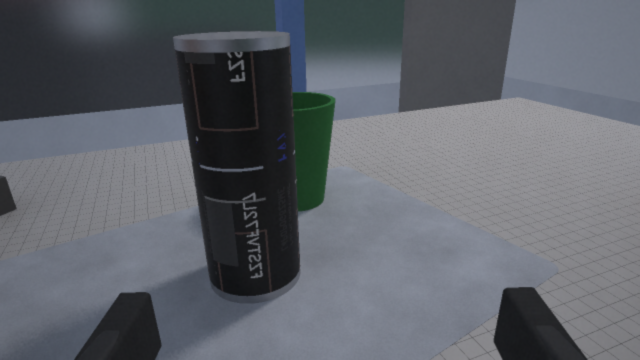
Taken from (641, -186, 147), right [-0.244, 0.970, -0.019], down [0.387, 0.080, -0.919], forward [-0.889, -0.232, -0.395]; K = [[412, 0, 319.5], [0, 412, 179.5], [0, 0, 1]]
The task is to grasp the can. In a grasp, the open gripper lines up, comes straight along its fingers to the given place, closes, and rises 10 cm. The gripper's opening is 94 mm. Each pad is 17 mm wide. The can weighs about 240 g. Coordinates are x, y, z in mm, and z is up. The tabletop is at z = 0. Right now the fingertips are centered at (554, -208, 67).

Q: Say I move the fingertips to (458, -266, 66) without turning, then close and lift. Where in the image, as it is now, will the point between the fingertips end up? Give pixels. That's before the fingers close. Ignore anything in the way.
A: (259, 174)

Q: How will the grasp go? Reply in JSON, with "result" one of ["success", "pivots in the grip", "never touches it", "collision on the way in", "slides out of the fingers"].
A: {"result": "success"}

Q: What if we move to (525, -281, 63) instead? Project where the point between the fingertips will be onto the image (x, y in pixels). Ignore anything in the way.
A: (157, 246)

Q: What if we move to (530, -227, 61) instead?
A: (287, 274)

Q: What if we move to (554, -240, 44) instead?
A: (229, 359)

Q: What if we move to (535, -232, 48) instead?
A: (271, 314)
